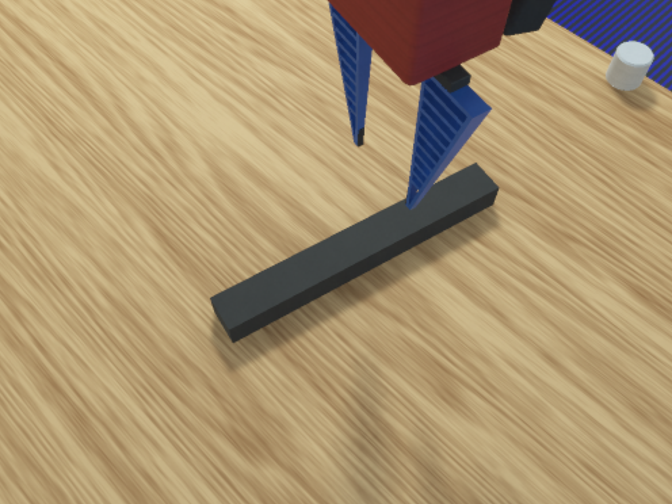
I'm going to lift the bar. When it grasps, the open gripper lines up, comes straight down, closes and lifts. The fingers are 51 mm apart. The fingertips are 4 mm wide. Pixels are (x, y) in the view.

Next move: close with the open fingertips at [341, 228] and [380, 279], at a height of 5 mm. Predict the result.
It's held firmly, and lifts cleanly.
